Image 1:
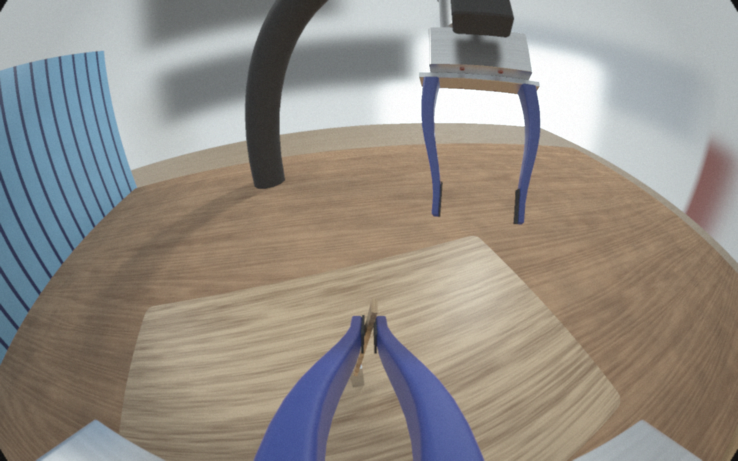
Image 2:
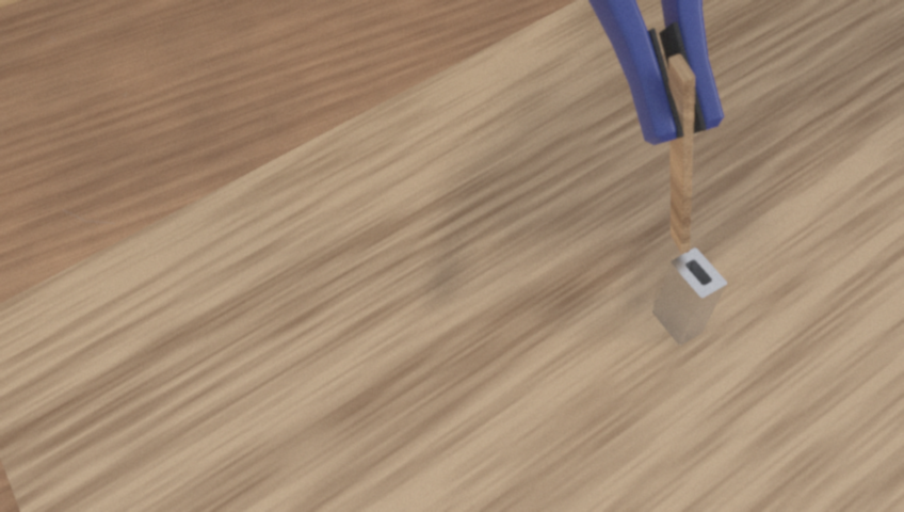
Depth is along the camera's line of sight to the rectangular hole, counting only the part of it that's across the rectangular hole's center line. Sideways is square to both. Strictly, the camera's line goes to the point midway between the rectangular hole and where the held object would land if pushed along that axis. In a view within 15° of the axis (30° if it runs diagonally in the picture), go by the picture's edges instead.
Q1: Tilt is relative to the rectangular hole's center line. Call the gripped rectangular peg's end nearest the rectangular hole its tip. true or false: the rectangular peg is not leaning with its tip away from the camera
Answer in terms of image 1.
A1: false
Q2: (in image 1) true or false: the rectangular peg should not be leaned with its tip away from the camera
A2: true
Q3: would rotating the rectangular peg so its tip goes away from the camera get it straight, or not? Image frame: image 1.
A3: no
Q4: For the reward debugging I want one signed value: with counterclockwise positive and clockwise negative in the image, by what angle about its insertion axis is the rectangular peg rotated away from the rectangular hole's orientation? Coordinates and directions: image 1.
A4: -13°
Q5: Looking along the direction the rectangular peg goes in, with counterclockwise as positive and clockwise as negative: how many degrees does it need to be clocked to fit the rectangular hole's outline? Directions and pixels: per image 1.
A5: 13°
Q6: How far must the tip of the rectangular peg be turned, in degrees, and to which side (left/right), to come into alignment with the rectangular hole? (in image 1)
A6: 10 degrees, right
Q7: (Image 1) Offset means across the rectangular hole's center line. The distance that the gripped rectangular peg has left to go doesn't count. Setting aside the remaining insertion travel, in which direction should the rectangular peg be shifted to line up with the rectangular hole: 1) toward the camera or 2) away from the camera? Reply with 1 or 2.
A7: 2
